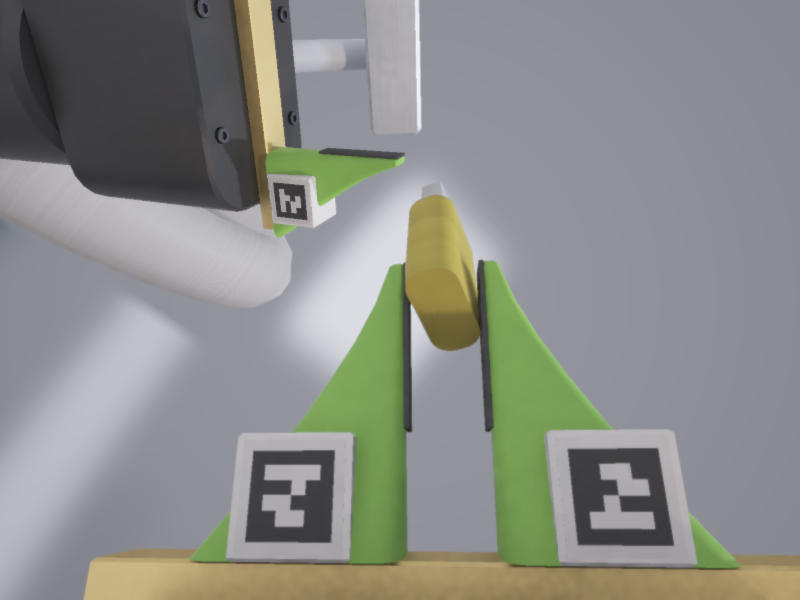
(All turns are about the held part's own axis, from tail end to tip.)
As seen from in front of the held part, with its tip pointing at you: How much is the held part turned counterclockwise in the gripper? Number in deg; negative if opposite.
-18

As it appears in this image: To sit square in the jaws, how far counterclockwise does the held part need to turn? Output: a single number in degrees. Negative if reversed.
-18

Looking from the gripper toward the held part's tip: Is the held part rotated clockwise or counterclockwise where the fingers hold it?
Counterclockwise
